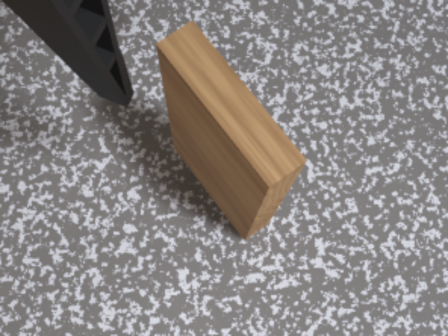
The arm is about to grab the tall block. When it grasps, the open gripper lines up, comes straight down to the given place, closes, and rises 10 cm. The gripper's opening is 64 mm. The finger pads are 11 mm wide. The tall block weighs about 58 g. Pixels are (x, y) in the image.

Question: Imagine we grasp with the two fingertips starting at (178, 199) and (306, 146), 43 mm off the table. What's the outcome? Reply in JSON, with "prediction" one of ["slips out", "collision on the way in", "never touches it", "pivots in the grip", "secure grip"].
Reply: {"prediction": "secure grip"}
